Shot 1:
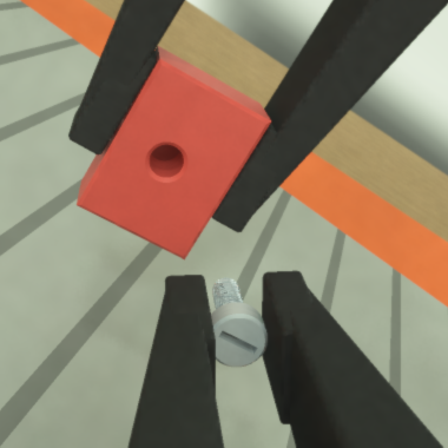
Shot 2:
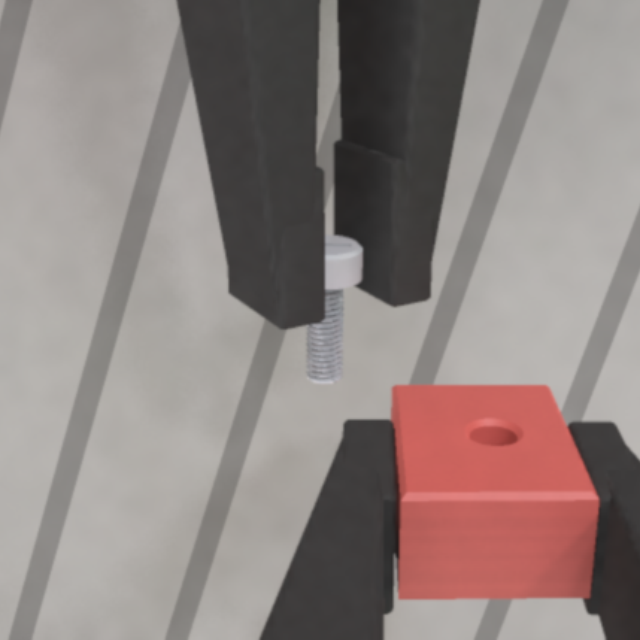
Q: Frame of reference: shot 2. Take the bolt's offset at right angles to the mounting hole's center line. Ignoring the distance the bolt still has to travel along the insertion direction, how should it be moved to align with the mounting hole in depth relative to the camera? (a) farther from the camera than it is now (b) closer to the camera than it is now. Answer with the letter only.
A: b
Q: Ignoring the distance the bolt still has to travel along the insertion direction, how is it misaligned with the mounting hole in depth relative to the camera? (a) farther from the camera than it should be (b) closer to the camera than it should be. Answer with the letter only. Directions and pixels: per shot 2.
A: a
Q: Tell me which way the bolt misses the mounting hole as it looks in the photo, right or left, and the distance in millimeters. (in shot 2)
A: Left, 26.4 millimeters
